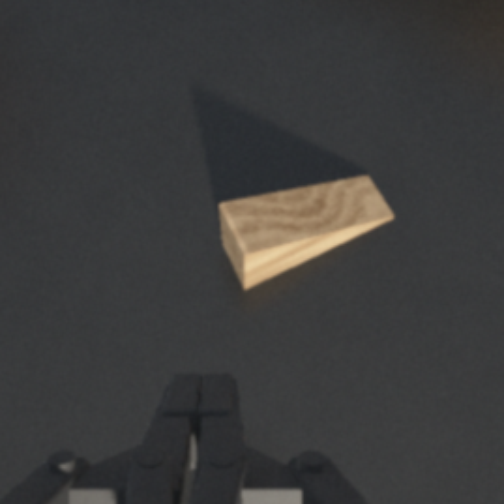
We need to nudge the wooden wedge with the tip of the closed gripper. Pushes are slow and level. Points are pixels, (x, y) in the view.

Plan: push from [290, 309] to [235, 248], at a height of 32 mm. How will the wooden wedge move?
It slides, and turns clockwise by about 20° (seen from above).
